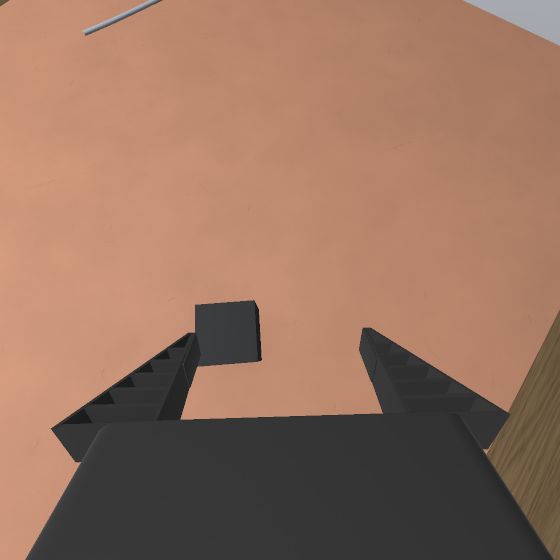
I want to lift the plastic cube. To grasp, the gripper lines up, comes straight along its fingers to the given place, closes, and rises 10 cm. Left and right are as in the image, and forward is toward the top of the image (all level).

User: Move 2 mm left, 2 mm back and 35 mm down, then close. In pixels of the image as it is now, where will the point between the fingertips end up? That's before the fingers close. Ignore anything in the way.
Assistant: (277, 347)

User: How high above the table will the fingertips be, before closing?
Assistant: 24 mm

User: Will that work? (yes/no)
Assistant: no
